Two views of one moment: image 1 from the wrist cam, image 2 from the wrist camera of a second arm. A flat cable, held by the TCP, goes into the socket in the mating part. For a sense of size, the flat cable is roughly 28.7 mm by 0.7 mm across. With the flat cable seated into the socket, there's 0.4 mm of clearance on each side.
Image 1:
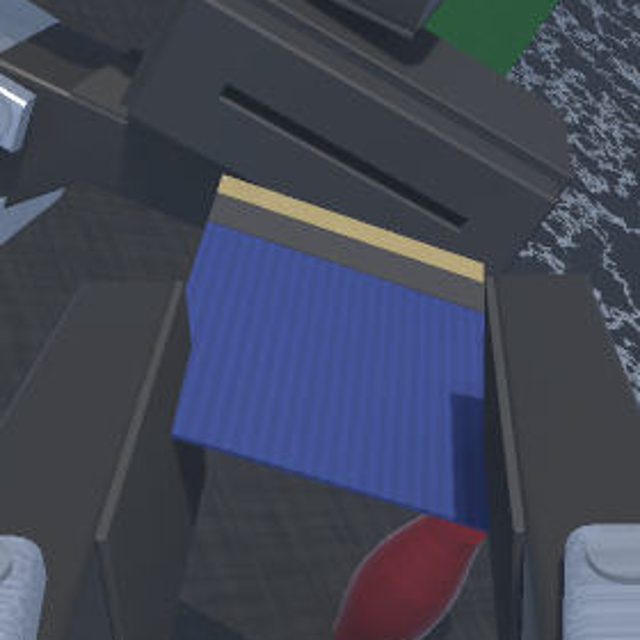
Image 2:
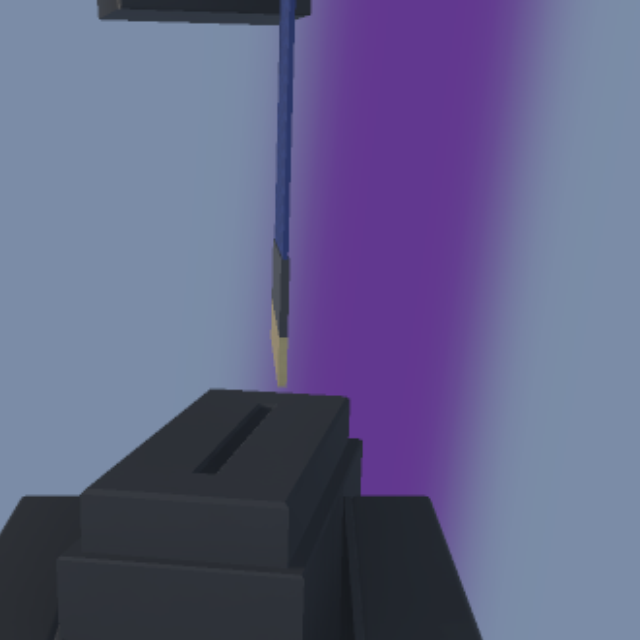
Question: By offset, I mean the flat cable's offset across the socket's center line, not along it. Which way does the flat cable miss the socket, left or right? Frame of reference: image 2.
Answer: right

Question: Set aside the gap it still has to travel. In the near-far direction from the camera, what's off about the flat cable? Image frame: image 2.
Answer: It's too far from the camera.
